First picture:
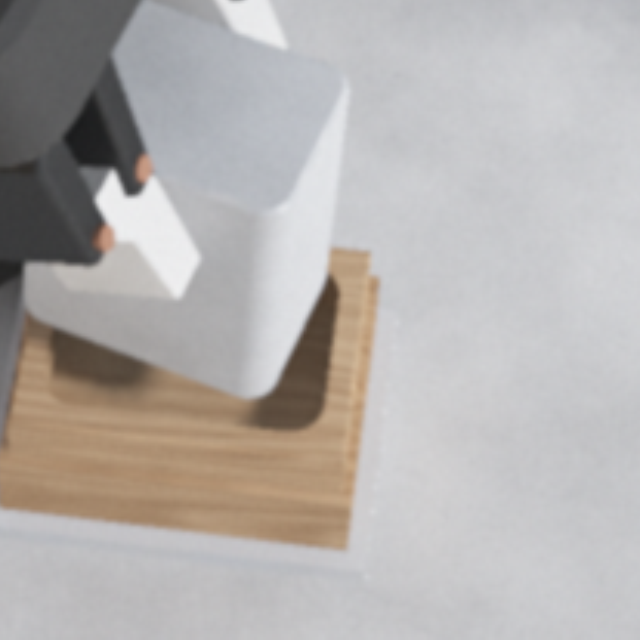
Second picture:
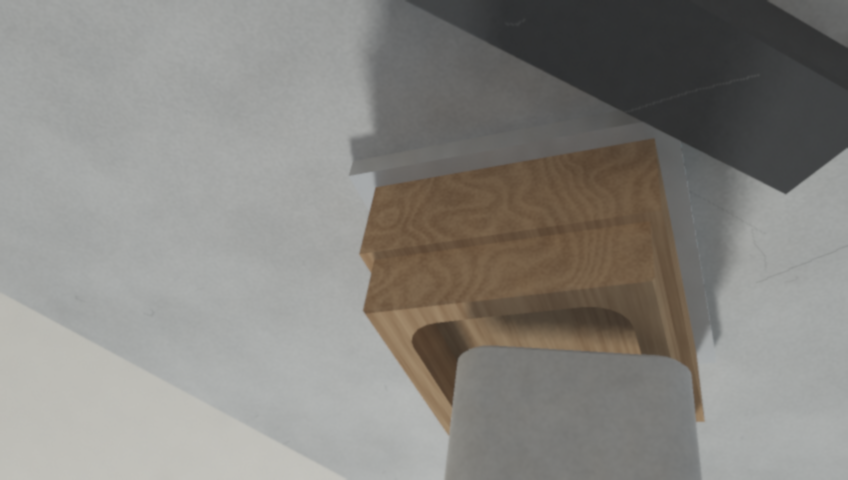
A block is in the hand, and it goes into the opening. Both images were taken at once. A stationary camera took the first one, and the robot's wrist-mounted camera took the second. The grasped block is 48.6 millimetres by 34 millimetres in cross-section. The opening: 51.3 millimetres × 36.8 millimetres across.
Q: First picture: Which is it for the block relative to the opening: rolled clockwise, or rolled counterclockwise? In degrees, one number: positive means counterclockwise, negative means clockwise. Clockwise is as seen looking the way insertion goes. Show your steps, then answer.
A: Across its leading end, its midline runs from (58, 244) to (294, 333)
Matched to the opening, that would run from (48, 271) to (303, 305)
So it's rolled about 15° clockwise
Answer: -15

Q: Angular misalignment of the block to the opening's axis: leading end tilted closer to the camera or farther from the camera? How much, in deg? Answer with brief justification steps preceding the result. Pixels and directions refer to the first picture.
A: Leading end at (175, 288)
50 mm back along its center line: (187, 128)
If it were straight, that would be at (178, 125)
The difference has a component of 3.3 px closer to the camera
At about 4.69 px/mm, that's 3.3 / 4.69 = 0.7 mm
Its rear end leans asin(0.7 / 50) = 1° that way, so its leading end points farther from the camera
Answer: 1 degree farther

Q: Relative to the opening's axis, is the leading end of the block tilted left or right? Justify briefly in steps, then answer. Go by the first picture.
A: Leading end at (175, 288)
50 mm back along its center line: (187, 128)
If it were straight, that would be at (178, 125)
The difference has a component of 8.6 px right
At about 5.82 px/mm, that's 8.6 / 5.82 = 1.5 mm
Its rear end leans asin(1.5 / 50) = 2° that way, so its leading end points left
Answer: left

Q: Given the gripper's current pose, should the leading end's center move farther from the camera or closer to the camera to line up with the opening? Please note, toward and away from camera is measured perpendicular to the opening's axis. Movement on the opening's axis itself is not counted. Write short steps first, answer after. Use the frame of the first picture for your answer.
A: The first picture: leading end at (175, 288), opening at (193, 334)
The second picture: leading end at (565, 423), opening at (546, 398)
Let g be the gap along the axis, d the offset away from the first picture's camera, and s the offset to the right in the first picture
s ≈ -3.3 mm
In the first picture it looks 8.2 mm out along the axis: 0.55 g + 0.84 d = 8.2
In the second picture it looks 4.0 mm out along the axis: 0.87 g - 0.18 d + 0.46 s = 4.0
Solving: g = 7.4 mm, d = 4.9 mm
Answer: closer

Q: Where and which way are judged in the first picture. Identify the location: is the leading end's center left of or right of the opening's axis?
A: left

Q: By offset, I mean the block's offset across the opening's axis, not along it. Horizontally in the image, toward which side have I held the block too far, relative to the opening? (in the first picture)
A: The left.
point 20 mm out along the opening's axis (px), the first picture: (194, 272)
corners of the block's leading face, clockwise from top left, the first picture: (94, 178), (327, 265), (260, 403), (21, 311)
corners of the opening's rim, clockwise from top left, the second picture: (399, 326), (626, 302), (671, 458), (489, 465)
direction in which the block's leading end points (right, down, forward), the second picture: [0.13, -0.77, 0.63]
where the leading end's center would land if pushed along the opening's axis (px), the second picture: (566, 384)
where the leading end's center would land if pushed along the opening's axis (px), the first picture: (175, 311)

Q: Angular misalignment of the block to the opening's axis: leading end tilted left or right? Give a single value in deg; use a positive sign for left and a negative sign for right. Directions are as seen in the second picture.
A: 0
